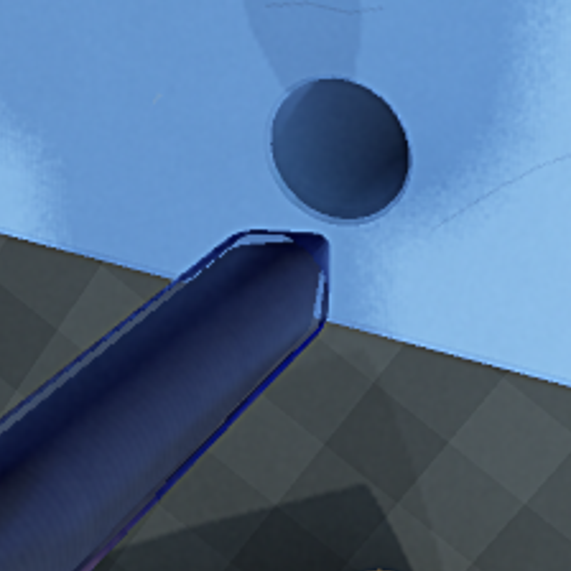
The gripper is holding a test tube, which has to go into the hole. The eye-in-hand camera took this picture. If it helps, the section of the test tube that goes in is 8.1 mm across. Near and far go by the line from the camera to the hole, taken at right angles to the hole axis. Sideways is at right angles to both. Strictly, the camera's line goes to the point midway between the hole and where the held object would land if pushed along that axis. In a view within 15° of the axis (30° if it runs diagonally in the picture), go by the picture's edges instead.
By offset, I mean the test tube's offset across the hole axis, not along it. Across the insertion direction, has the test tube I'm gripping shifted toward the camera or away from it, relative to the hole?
It has shifted away from the camera.
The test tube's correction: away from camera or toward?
Toward the camera.
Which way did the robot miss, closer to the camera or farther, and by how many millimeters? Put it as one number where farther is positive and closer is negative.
+3.2 mm
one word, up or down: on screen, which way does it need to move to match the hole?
up
